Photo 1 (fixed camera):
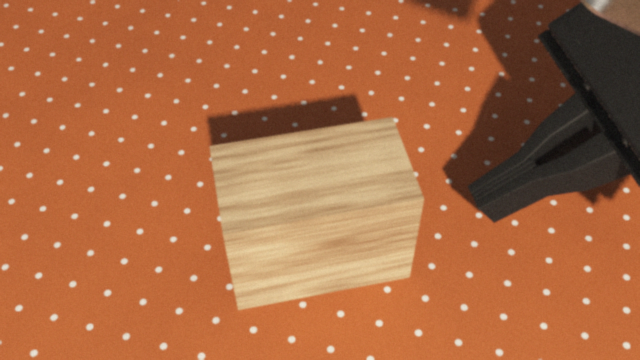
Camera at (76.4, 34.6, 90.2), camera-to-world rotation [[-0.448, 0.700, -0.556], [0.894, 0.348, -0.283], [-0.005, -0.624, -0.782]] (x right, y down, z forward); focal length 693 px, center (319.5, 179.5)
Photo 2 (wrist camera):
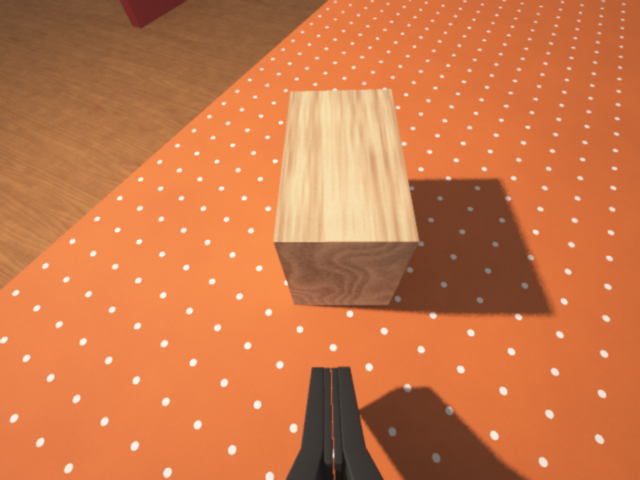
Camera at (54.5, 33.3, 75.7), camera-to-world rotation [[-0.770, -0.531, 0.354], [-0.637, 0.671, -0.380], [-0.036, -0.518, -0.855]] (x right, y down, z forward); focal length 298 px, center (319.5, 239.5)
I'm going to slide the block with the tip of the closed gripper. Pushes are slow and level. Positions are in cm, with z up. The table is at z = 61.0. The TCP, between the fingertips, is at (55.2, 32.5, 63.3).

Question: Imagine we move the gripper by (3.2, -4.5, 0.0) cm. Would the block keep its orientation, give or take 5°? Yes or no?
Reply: Yes

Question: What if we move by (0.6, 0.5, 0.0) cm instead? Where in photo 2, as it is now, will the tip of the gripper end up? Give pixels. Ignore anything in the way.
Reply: (311, 384)

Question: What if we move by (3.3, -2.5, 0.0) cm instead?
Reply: (309, 285)

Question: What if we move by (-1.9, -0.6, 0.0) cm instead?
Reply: (383, 409)

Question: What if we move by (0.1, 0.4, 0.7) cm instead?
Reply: (321, 391)

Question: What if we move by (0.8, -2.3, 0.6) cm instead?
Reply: (352, 321)

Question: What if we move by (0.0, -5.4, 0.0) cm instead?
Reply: (407, 281)

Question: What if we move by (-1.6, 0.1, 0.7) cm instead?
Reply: (366, 420)
